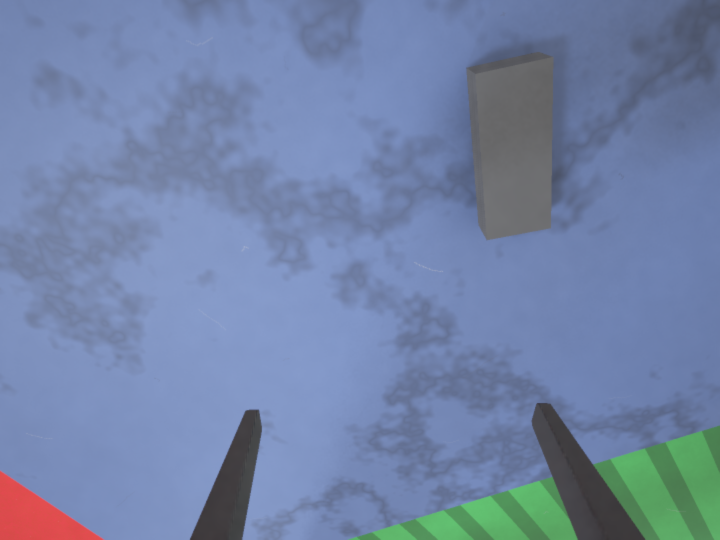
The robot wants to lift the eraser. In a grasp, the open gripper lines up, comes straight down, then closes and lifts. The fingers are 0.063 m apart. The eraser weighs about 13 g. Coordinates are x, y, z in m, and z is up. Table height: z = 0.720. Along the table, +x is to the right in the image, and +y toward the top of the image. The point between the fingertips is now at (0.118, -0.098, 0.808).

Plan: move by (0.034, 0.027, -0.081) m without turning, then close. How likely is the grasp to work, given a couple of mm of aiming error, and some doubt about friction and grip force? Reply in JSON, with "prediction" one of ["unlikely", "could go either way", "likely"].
{"prediction": "likely"}

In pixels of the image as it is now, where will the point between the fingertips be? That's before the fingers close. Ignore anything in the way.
(476, 178)

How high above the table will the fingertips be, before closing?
0.007 m
